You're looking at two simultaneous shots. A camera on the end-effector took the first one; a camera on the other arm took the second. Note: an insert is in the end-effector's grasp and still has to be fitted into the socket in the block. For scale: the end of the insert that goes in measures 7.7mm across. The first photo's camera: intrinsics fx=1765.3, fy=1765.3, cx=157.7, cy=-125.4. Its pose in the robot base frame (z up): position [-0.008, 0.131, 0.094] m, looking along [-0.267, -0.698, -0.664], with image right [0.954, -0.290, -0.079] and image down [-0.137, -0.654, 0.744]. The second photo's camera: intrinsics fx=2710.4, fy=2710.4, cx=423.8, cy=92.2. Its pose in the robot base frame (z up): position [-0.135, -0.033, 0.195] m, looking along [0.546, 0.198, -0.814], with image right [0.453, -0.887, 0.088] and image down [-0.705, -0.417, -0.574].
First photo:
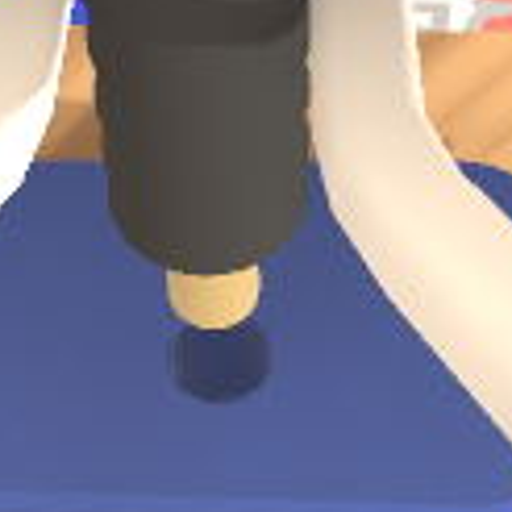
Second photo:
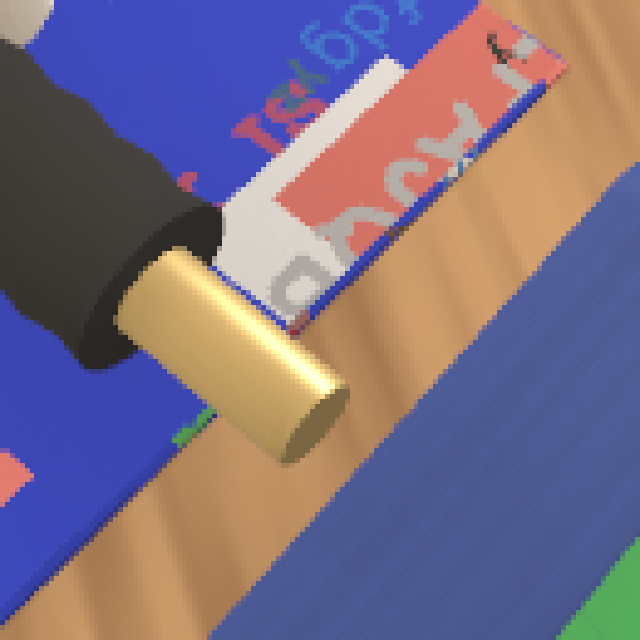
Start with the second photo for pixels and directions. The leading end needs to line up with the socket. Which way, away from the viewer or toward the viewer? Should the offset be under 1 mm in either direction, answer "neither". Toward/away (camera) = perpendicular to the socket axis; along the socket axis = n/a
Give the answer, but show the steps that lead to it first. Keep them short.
The second photo: leading end at (315, 425), socket at (407, 483)
The first photo: leading end at (213, 289), socket at (220, 352)
Let g be the gap along the axis, d the offset away from the second photo's camera, and s the offset downward in the second photo
s ≈ 0.6 mm
In the second photo it looks 7.8 mm out along the axis: 0.98 g - 0.22 d = 7.8
In the first photo it looks 5.2 mm out along the axis: 0.46 g + 0.7 d + 0.54 s = 5.2
Solving: g = 8.3 mm, d = 1.5 mm
So: toward
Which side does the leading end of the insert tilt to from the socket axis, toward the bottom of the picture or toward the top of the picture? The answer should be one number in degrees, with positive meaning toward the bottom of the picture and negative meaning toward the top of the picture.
4
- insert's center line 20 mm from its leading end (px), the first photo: (206, 161)
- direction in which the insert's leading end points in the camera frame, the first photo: [0.05, 0.66, 0.75]
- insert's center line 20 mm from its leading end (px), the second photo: (119, 261)
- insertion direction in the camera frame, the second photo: [0.79, 0.54, -0.29]
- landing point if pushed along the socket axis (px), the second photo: (406, 492)
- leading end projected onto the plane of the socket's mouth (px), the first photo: (222, 336)
